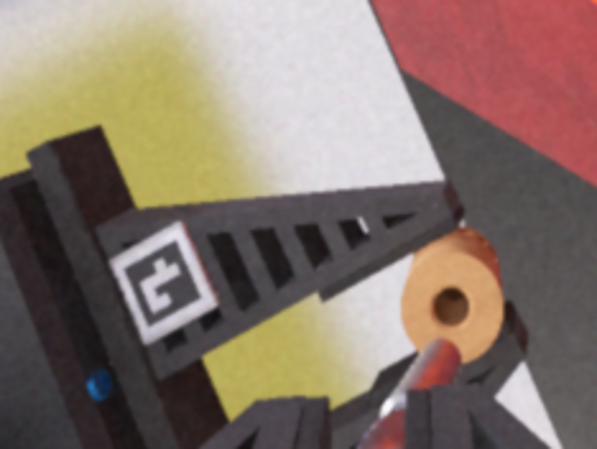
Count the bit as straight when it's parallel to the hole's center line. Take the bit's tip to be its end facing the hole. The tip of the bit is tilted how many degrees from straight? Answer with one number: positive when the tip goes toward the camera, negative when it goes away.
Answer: -5°
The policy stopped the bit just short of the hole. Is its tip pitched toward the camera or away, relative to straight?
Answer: Its tip is pitched away from the camera.
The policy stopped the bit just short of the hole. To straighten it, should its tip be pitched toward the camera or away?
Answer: Its tip should be pitched toward the camera.
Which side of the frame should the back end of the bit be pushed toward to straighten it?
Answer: Right
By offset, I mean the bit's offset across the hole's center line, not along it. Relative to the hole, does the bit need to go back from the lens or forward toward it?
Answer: Back from the lens, 2.7 mm.
